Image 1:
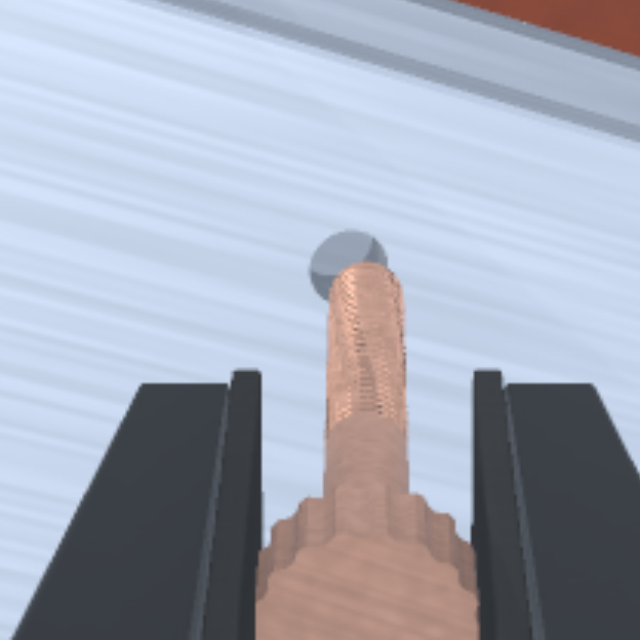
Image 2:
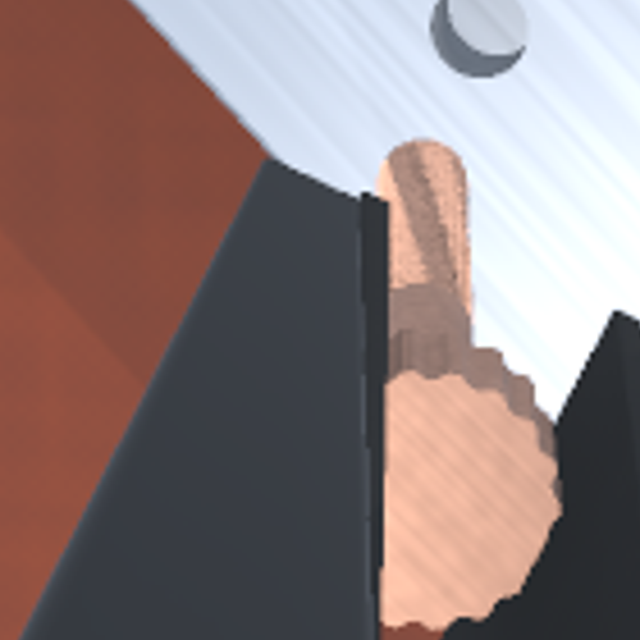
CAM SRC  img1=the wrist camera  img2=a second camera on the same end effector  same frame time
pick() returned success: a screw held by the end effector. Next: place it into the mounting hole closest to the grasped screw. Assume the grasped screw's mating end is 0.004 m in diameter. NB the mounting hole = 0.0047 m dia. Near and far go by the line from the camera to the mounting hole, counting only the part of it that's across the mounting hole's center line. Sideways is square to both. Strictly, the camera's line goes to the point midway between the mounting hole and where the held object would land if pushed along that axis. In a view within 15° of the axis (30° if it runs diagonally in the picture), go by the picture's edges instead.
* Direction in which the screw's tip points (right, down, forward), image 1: [0.00, -0.23, 0.97]
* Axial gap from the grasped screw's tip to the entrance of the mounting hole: 12.4 mm
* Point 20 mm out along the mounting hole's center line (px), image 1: (423, 417)
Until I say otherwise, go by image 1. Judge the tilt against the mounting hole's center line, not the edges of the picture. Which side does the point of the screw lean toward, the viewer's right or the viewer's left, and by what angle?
The viewer's right, 11°
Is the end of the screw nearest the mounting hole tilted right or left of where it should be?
right
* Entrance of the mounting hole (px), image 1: (348, 268)
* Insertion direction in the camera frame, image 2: [0.21, -0.11, 0.97]
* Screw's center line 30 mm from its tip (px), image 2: (422, 462)
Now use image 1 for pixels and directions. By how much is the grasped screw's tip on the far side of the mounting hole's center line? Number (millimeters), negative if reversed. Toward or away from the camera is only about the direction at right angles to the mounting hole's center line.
-3.9
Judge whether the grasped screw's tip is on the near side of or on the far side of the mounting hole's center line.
Near side
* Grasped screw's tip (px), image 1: (366, 294)
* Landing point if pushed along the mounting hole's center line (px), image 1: (324, 211)
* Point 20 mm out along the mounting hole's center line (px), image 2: (396, 138)
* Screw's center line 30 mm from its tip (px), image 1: (366, 596)
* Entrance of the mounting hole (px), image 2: (479, 29)
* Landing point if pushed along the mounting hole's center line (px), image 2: (472, 109)
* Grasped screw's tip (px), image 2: (422, 180)
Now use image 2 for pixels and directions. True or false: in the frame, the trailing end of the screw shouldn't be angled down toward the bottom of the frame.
True
